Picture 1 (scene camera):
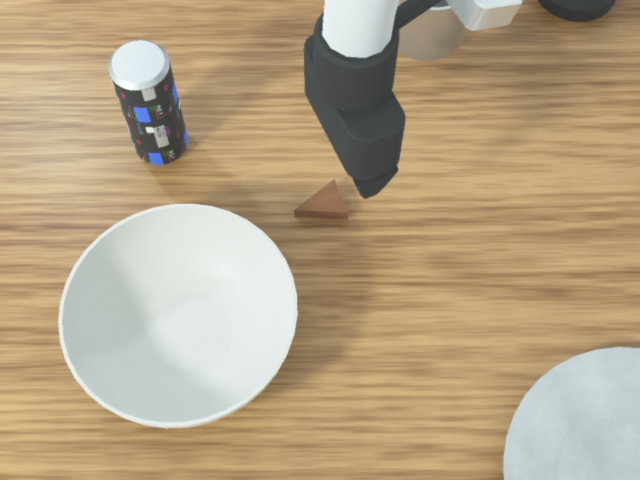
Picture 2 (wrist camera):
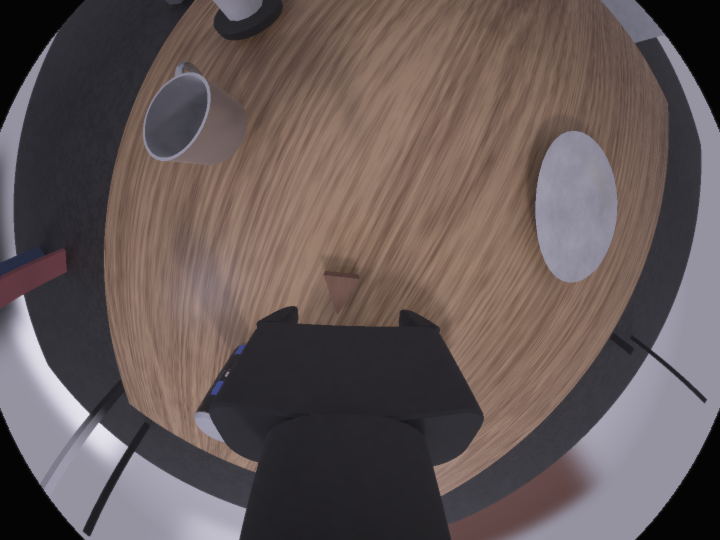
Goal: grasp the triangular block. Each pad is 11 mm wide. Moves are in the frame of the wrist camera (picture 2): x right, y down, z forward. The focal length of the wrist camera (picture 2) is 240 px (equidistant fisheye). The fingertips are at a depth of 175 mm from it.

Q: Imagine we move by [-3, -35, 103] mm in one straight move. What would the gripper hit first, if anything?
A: The table

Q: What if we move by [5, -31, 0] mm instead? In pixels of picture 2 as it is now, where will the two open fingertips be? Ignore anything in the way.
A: [303, 272] and [406, 275]

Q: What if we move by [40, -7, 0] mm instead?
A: [351, 305] and [449, 306]

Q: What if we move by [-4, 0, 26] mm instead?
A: [300, 307] and [389, 310]

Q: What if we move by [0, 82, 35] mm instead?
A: [311, 388] and [390, 390]
